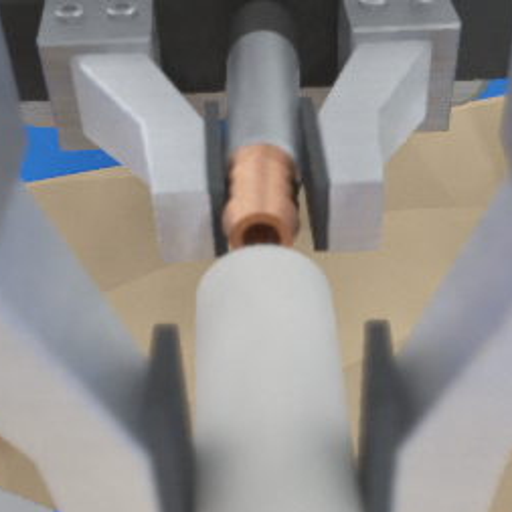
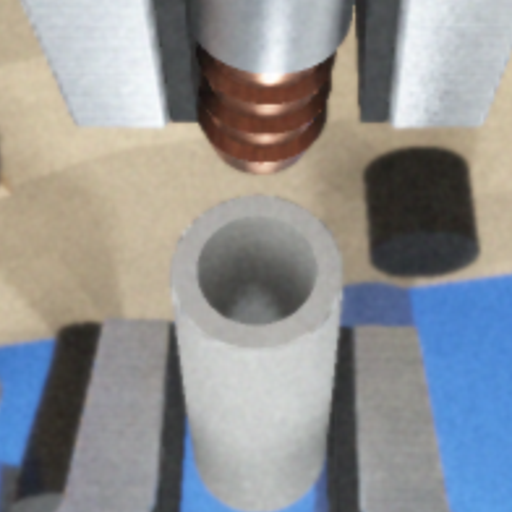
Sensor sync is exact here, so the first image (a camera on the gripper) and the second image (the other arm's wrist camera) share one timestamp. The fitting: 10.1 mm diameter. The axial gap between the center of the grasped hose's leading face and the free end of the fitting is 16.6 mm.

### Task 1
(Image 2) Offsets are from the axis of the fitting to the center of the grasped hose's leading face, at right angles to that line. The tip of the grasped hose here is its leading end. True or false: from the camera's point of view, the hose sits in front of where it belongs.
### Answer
True

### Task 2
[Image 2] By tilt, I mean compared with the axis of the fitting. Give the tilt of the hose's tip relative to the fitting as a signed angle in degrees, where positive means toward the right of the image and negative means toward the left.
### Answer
-3°

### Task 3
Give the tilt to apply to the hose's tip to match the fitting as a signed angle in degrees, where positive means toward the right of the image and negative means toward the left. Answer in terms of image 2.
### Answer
+3°

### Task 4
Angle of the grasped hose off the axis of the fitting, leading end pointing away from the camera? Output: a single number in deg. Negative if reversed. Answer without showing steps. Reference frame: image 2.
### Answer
0
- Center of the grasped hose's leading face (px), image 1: (263, 301)
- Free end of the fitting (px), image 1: (261, 239)
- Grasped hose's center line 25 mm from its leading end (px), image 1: (274, 465)
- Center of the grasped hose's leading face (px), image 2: (257, 268)
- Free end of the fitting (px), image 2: (259, 131)
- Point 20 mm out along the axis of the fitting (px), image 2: (250, 256)
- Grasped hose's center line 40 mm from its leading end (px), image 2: (259, 437)
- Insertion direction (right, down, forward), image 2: [0.07, -0.65, -0.76]
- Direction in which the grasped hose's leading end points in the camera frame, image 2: [0.02, -0.64, -0.76]
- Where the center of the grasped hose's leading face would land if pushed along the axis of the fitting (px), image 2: (266, 165)
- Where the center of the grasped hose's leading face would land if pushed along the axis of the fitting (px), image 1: (264, 218)

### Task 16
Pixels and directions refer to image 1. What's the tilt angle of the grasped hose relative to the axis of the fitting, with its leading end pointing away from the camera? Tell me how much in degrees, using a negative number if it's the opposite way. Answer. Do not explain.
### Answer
0

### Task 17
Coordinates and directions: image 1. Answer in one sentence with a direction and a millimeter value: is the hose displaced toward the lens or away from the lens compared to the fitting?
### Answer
It is displaced 3.1 mm toward the lens.

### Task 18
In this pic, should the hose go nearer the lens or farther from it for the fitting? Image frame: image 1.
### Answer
Farther

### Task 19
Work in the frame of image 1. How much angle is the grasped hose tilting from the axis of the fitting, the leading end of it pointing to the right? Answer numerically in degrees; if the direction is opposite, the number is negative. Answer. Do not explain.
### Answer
-3
